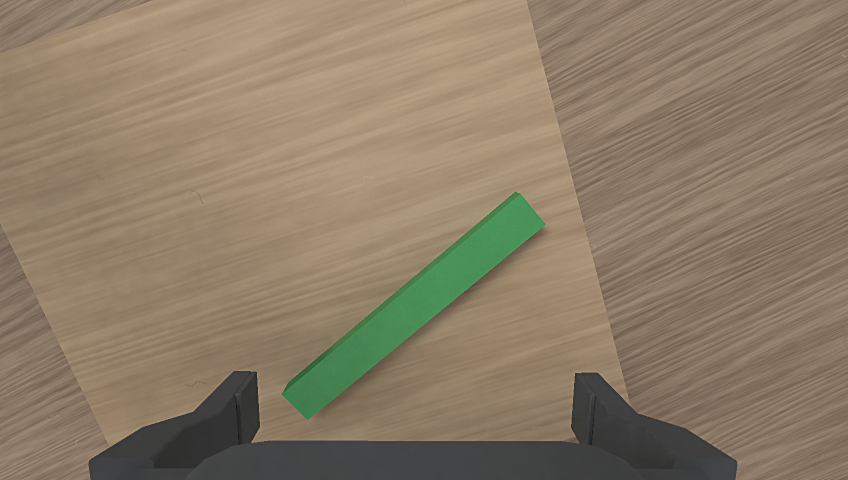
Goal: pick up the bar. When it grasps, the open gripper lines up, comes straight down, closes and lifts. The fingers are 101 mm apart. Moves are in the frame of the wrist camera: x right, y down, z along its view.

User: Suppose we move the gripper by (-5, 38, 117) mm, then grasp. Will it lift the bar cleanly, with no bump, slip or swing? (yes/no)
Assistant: no

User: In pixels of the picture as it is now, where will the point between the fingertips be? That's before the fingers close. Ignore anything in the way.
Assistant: (411, 397)
